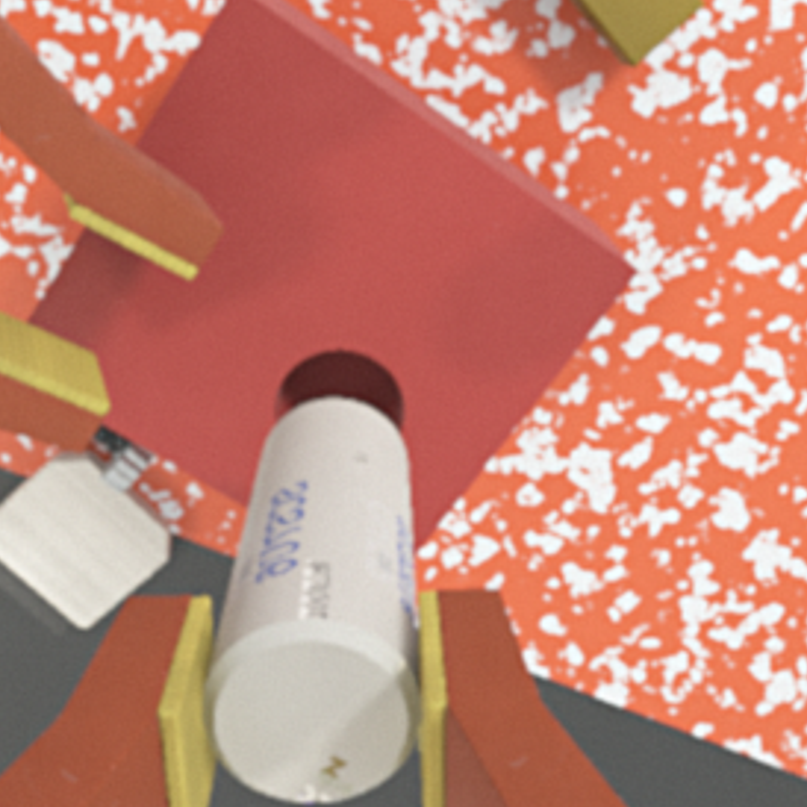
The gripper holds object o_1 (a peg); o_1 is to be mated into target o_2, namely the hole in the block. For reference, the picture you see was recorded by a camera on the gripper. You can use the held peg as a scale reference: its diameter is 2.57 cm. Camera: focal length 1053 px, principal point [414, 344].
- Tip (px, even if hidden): [334, 462]
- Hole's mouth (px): [339, 411]
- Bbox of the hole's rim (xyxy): [274, 349, 405, 470]
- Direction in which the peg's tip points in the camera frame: [-0.03, -0.32, 0.95]
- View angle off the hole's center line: 22 degrees
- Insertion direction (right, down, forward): [-0.03, -0.32, 0.95]
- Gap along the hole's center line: 23.6 mm
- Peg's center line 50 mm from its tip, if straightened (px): [319, 623]
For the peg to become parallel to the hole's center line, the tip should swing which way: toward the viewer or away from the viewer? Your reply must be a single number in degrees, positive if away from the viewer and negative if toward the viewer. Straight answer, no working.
0
